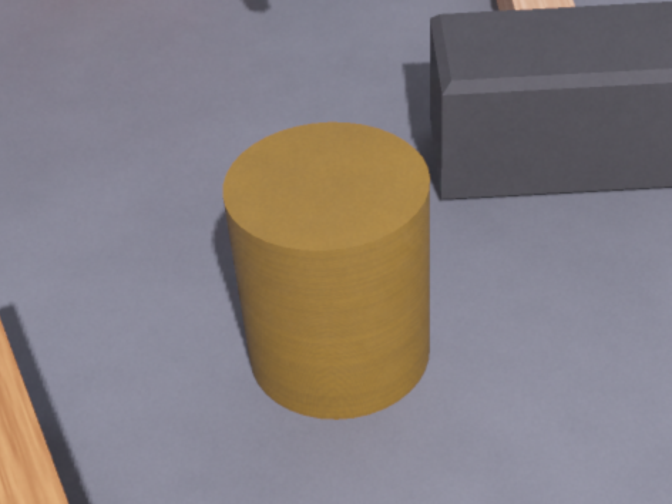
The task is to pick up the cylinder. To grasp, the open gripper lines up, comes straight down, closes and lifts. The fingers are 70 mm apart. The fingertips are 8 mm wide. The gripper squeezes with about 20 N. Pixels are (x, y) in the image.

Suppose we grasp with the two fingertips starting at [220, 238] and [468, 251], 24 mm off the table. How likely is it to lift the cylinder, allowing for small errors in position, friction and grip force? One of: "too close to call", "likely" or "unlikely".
too close to call
